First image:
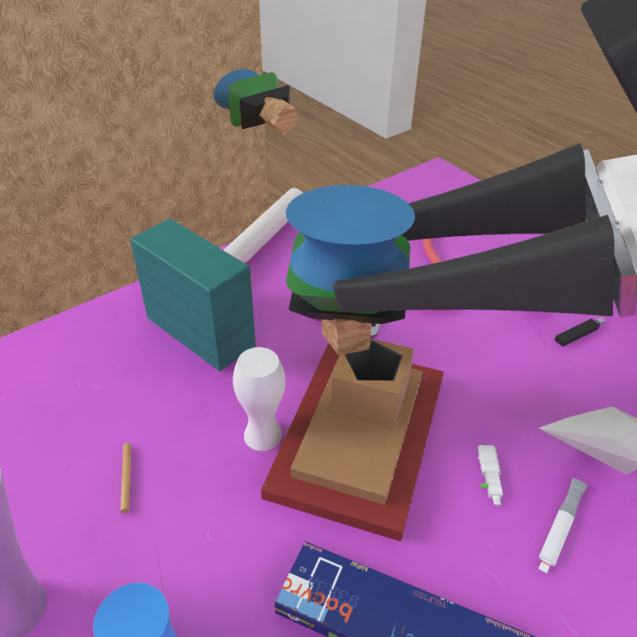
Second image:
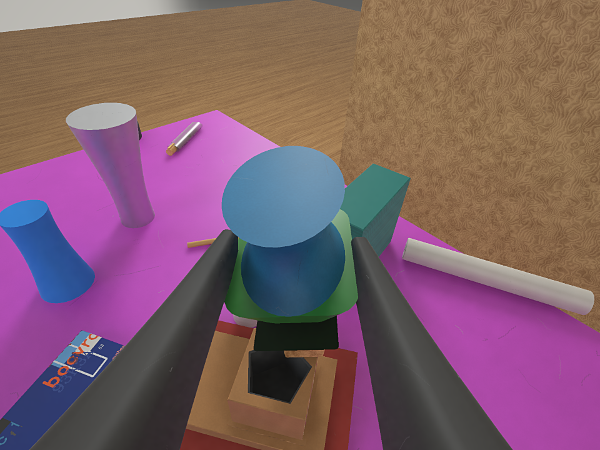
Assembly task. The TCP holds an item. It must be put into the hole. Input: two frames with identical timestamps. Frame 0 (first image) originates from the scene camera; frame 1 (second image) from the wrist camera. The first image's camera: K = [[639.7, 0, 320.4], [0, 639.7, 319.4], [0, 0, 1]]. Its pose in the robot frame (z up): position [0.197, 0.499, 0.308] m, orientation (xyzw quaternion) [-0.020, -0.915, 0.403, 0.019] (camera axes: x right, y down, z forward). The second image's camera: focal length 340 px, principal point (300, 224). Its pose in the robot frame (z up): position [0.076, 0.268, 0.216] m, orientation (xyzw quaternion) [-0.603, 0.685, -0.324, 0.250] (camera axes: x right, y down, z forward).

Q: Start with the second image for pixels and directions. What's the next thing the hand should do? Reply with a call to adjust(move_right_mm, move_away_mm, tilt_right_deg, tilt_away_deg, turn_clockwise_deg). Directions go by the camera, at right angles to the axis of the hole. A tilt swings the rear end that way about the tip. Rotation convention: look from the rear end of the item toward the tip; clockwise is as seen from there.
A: adjust(-12.4, -15.5, 8, -2, 11)
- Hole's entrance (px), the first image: (374, 361)
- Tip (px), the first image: (348, 336)
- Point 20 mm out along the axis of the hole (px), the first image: (377, 335)
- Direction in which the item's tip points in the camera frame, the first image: [0.03, 0.64, 0.76]
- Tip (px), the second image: (304, 335)
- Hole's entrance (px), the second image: (277, 369)
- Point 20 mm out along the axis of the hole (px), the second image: (277, 347)
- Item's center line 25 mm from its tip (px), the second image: (300, 304)
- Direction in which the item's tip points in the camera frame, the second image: [0.09, 0.76, 0.64]
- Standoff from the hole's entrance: 5.1 mm
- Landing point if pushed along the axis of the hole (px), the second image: (304, 340)
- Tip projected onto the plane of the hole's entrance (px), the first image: (348, 343)
